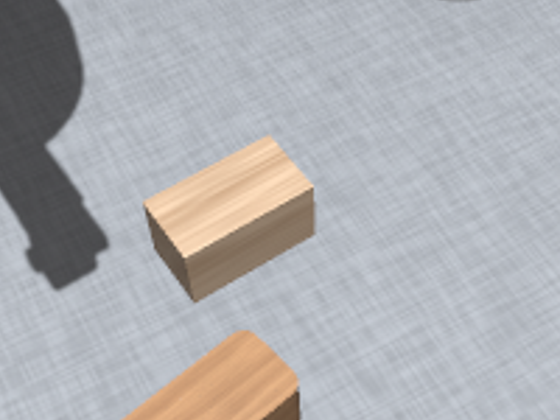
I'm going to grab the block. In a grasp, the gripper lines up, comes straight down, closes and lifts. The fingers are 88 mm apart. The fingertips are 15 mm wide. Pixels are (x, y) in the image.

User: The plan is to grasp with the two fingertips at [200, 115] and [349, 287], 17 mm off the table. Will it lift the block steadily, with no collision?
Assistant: Yes
